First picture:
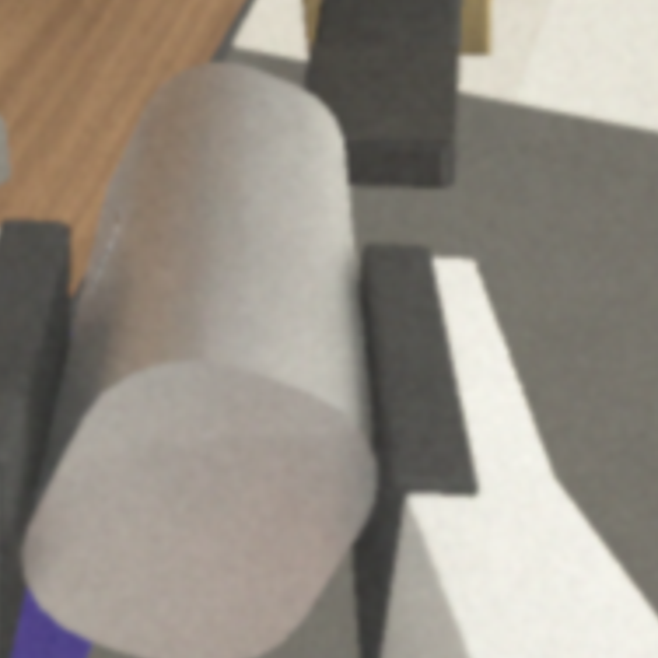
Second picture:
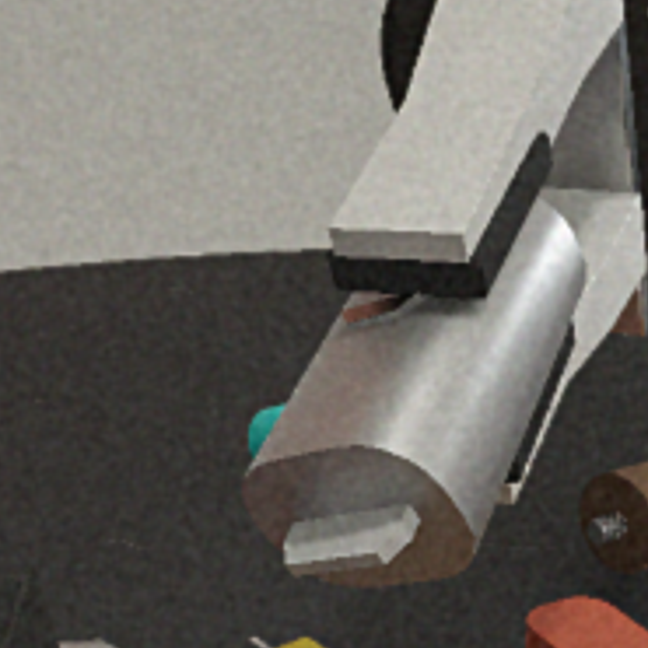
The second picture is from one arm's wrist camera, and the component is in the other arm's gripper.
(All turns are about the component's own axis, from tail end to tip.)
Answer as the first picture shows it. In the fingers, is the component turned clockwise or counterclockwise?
Clockwise

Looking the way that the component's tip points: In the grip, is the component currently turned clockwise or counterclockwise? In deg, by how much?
21° clockwise

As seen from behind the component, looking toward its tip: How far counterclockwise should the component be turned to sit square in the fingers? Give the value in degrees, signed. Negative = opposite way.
21

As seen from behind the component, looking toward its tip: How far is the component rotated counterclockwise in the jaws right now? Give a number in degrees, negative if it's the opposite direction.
-21
